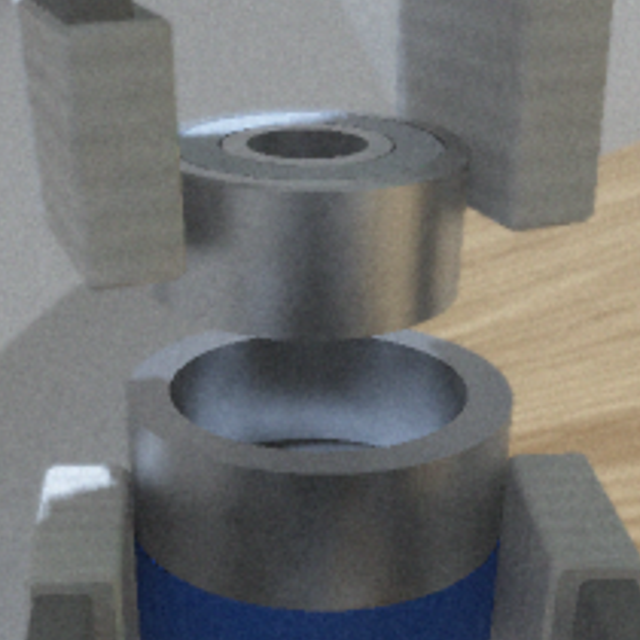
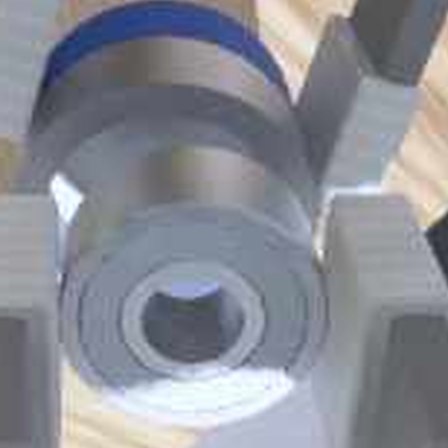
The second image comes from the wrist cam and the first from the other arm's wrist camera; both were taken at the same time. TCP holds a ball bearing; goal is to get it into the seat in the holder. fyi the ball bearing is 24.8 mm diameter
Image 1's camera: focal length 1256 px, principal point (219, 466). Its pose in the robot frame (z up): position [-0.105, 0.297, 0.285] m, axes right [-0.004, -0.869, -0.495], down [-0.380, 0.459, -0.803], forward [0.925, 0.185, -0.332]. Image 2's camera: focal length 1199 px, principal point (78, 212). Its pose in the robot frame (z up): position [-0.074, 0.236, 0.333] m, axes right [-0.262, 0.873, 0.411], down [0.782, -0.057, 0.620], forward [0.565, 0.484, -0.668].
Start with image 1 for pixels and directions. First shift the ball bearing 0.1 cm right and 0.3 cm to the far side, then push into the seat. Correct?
Yes. It's already straight, so go ahead.
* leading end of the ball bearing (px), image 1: (303, 281)
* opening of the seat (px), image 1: (317, 386)
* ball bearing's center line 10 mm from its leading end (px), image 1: (306, 158)
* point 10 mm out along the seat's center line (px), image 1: (319, 275)
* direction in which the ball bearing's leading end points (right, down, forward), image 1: [0.01, 0.88, 0.47]
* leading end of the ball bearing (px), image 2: (187, 258)
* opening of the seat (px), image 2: (162, 223)
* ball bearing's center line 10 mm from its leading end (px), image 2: (191, 314)
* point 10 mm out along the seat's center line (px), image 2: (164, 274)
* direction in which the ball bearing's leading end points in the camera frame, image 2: [0.04, -0.49, 0.87]
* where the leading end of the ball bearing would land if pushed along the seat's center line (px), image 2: (184, 206)
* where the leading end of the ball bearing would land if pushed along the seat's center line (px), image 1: (301, 399)
